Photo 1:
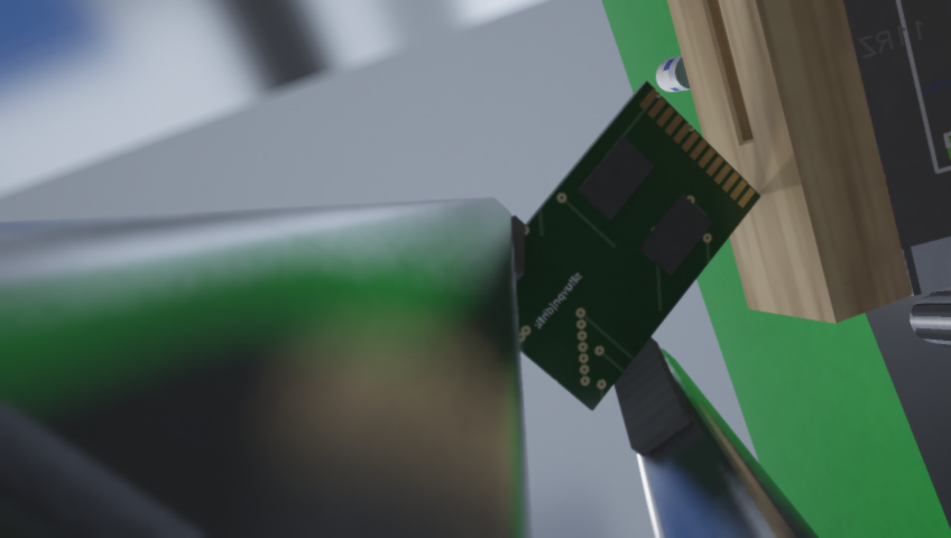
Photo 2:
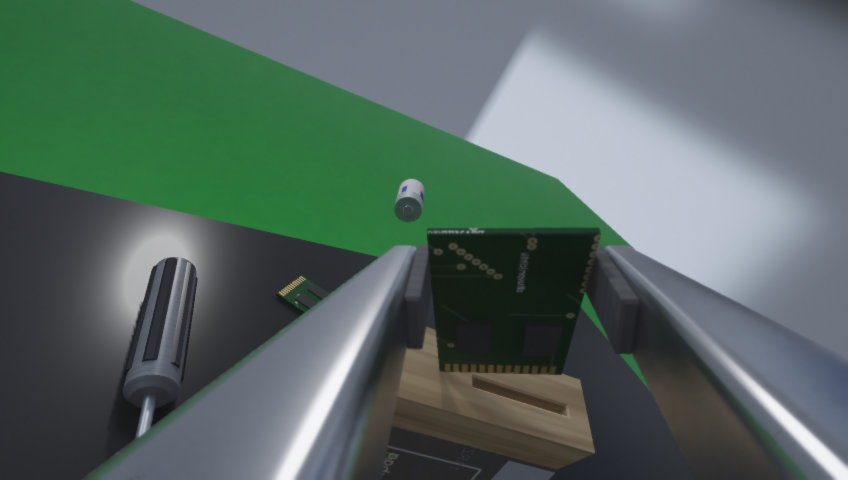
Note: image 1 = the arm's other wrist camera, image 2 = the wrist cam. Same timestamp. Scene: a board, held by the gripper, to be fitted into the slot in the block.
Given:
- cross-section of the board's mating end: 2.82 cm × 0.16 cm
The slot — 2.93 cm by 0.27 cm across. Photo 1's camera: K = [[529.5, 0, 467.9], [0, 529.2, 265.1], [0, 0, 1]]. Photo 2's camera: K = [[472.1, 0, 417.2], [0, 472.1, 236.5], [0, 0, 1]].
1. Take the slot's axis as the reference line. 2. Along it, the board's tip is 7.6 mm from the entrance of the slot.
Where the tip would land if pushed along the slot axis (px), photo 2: (481, 383)
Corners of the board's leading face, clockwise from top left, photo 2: (439, 365), (560, 369), (561, 375), (439, 372)
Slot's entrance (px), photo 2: (522, 396)
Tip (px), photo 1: (703, 140)
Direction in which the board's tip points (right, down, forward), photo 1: [0.64, -0.77, 0.08]
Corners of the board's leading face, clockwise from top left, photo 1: (642, 82), (647, 79), (761, 195), (755, 196)
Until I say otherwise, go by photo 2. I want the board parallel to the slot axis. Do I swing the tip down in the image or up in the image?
Up
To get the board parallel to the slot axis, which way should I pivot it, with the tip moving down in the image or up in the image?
Up
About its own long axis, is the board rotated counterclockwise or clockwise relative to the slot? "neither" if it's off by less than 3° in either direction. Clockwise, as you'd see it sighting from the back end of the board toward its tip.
neither
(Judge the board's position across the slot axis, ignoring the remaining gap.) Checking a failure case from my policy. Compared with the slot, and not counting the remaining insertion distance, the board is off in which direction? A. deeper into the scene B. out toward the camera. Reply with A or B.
B
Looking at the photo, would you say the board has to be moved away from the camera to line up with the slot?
Yes
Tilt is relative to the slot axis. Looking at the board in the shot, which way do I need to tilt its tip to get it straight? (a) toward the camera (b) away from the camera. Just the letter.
a
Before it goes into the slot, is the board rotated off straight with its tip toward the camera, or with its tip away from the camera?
It's rotated with its tip away from the camera.
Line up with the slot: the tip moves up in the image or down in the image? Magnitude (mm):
Down, 7.9 mm
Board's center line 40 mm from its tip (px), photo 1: (554, 325)
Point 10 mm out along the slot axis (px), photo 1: (671, 70)
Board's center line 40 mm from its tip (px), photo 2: (509, 257)
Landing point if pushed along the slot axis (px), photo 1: (742, 128)
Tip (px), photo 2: (499, 370)
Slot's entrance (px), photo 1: (724, 56)
